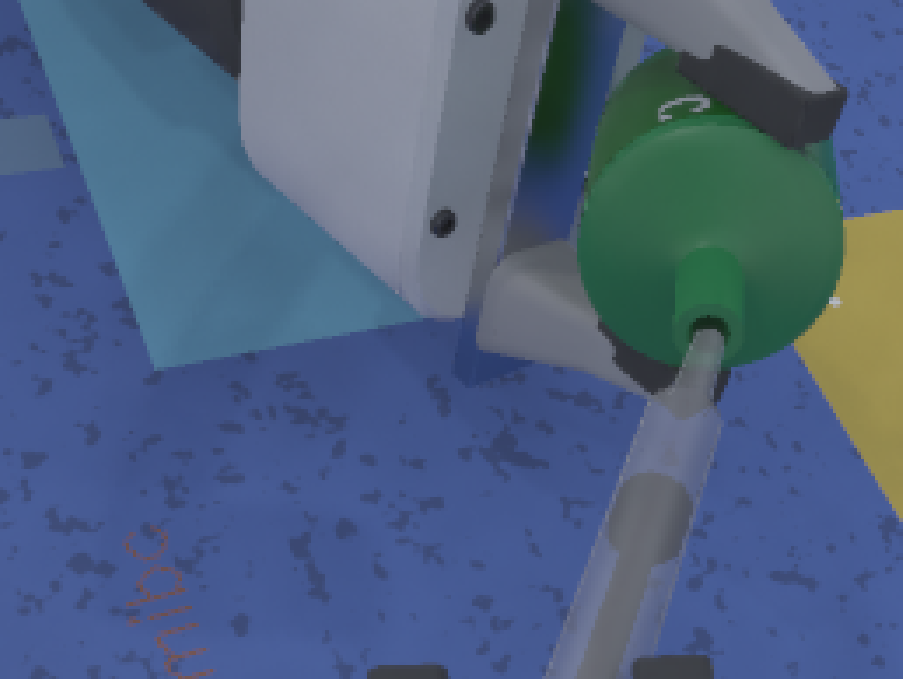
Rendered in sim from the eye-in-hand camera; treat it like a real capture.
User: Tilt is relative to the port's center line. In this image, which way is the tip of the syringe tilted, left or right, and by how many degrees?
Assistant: Right, 10 degrees
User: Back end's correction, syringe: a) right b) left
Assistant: a
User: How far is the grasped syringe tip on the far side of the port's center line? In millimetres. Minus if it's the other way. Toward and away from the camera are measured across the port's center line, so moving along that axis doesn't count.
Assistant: -4
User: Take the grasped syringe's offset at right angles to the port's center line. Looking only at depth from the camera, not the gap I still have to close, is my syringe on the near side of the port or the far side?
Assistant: It's on the near side.
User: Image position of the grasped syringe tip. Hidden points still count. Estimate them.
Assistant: (709, 342)
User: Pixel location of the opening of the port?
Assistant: (708, 335)
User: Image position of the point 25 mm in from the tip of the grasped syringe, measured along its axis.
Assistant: (670, 457)
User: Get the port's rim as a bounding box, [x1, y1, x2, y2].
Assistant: [687, 315, 730, 353]
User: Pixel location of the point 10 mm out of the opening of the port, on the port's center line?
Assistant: (708, 376)
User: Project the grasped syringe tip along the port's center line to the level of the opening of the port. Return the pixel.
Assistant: (710, 312)
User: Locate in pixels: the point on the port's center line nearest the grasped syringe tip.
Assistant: (708, 365)
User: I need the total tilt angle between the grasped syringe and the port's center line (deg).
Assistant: 10
